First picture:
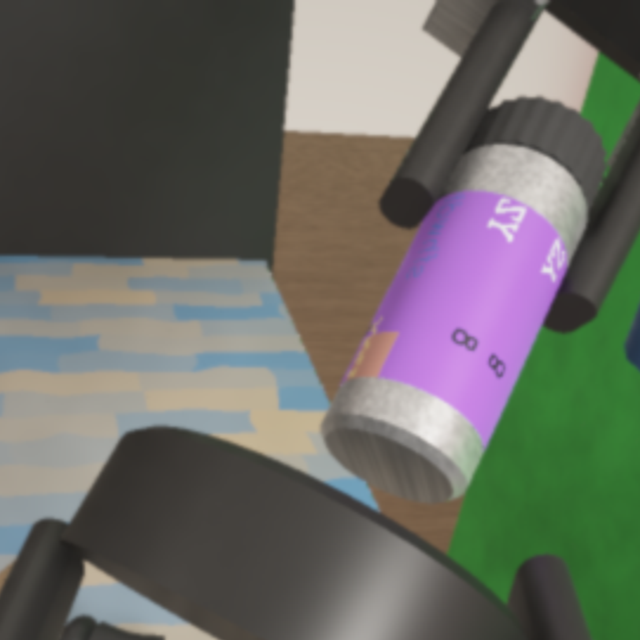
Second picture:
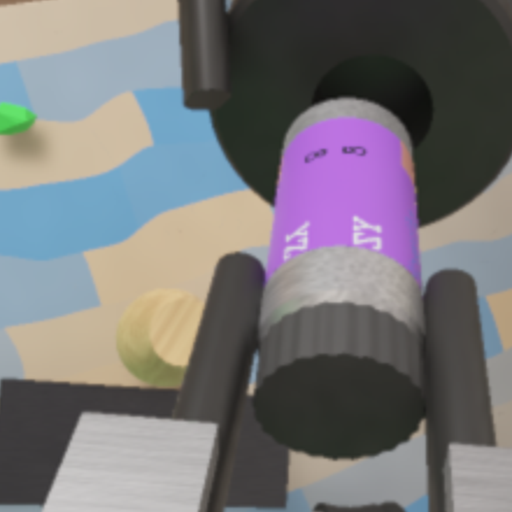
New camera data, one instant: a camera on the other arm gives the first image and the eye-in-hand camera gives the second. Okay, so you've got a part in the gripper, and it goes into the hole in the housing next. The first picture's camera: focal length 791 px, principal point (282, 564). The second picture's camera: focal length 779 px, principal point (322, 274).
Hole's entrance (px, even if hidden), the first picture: (316, 541)
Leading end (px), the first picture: (387, 467)
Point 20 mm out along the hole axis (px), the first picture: (362, 456)
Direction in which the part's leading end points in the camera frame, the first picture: [-0.44, 0.88, -0.20]
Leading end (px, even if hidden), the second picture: (347, 151)
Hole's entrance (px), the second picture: (371, 112)
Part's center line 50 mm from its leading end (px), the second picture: (343, 288)
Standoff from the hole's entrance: 20.8 mm
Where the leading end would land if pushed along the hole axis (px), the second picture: (351, 111)
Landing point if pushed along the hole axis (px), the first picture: (340, 556)
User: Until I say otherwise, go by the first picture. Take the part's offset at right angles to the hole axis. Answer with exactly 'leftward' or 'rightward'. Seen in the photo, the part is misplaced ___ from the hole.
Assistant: rightward
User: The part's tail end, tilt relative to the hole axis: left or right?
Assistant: Left
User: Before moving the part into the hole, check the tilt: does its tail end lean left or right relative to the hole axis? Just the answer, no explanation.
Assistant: Left
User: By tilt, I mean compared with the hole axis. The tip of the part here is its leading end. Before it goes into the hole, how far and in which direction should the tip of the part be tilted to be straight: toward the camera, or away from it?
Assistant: 2.3° away from the camera
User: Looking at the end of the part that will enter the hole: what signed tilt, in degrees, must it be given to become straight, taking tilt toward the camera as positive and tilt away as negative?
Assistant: -2.3°
